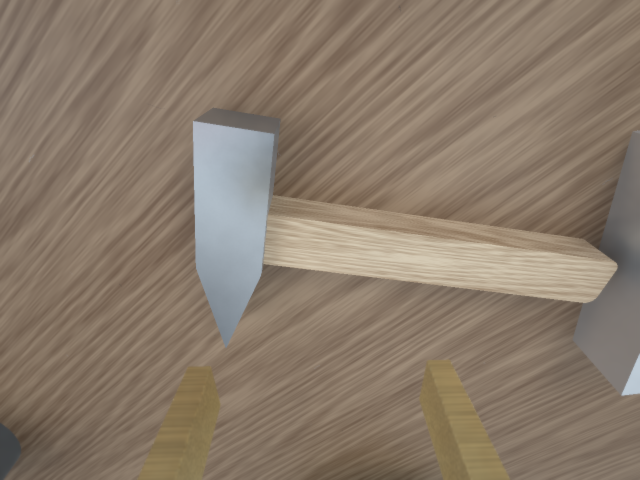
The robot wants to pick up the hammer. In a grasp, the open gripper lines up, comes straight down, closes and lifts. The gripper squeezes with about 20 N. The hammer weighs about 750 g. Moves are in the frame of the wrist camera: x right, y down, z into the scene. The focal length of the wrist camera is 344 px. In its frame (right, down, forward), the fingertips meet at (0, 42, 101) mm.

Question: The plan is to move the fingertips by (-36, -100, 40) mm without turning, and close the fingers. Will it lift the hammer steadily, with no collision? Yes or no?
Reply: No

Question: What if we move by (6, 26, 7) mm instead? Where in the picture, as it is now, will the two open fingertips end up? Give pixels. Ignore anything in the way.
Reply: (243, 458) and (435, 452)

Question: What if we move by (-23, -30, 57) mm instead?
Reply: (204, 267) and (336, 264)

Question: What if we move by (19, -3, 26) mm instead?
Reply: (288, 347) and (452, 343)

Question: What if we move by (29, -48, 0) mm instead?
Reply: (313, 221) and (520, 217)

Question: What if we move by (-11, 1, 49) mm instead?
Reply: (225, 340) and (364, 337)

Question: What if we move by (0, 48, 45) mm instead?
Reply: (249, 454) and (391, 449)

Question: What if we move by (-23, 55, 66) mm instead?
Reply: (209, 441) and (334, 437)

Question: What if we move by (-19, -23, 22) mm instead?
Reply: (180, 295) and (350, 291)
